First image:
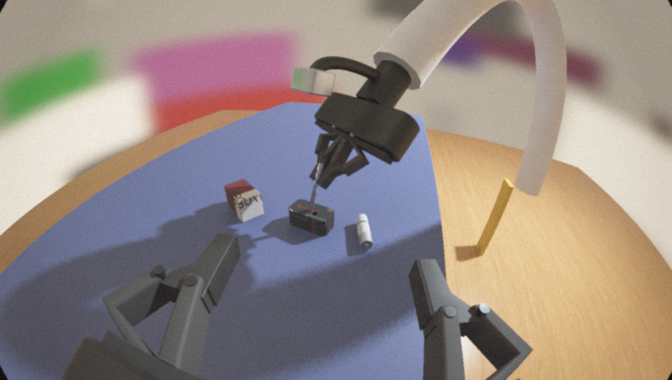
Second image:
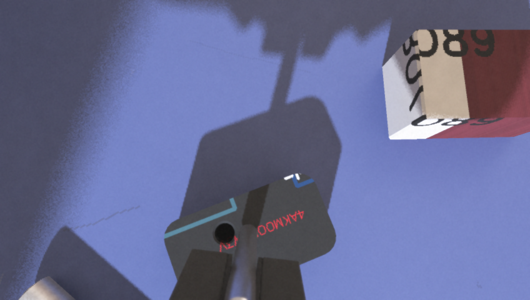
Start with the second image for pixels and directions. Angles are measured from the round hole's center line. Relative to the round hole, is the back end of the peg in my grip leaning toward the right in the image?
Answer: No
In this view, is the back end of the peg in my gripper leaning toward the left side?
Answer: Yes
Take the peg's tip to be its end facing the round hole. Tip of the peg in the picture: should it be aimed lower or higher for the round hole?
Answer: lower
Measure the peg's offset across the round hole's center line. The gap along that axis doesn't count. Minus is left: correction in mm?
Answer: -7.7 mm
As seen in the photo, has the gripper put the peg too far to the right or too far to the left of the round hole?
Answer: It has put it too far to the right.
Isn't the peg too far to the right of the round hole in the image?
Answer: Yes
